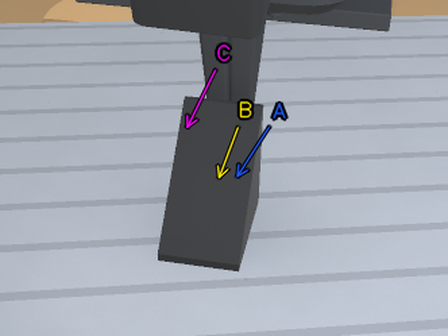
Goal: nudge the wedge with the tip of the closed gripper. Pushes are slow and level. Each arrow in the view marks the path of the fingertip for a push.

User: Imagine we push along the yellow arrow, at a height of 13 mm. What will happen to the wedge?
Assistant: It slides along with almost no turn.
